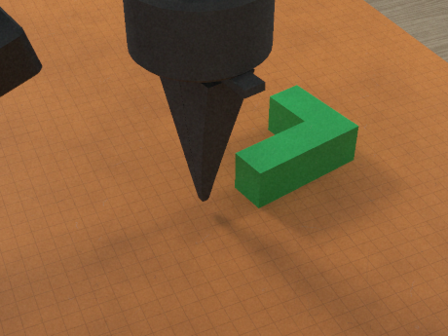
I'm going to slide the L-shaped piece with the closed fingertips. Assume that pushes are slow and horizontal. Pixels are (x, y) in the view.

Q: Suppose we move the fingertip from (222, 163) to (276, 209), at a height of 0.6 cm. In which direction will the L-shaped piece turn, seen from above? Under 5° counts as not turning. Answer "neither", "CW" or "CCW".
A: CCW
